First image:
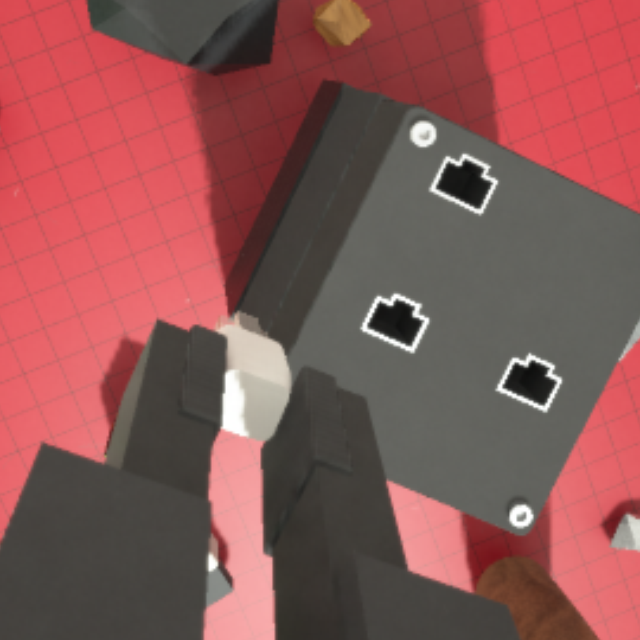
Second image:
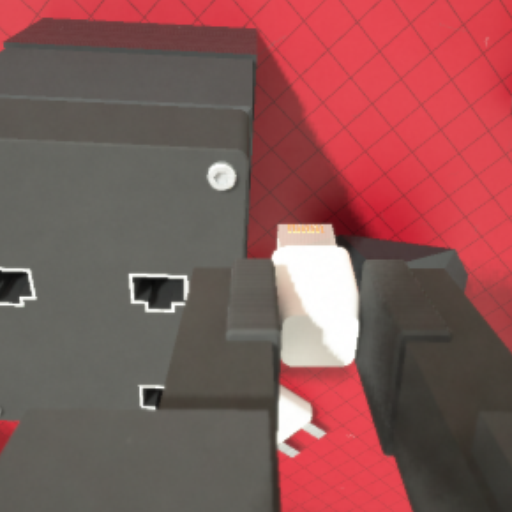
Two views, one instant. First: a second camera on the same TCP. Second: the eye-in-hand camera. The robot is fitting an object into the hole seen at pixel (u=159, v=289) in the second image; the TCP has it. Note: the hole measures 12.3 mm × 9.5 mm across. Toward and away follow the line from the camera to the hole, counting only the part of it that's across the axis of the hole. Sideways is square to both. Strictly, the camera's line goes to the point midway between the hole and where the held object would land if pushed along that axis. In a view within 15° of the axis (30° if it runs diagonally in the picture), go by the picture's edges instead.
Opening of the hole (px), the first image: (395, 324)
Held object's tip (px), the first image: (238, 335)
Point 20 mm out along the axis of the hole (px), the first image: (420, 356)
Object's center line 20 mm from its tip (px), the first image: (243, 370)
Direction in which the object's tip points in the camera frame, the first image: [-0.08, -0.10, 0.99]
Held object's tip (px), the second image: (303, 237)
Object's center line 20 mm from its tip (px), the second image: (311, 288)
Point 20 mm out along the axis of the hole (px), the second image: (146, 343)
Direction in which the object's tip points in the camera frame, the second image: [0.01, -0.58, 0.81]
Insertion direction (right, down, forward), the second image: [0.01, -0.58, 0.81]
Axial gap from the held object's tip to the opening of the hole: 2 mm
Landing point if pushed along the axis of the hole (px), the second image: (303, 233)
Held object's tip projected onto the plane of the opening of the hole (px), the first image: (237, 333)
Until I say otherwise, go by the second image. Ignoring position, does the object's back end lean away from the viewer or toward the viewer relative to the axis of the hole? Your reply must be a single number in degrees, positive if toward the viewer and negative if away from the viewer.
0
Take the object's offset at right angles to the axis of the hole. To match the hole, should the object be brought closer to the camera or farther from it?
Farther
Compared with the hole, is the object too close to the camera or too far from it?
Too close
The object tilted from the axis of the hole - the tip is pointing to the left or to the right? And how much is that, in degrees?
0 degrees
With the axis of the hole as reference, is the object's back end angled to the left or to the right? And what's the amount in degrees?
0 degrees
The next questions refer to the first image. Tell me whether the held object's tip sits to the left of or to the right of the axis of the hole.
Left
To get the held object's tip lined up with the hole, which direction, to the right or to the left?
Right
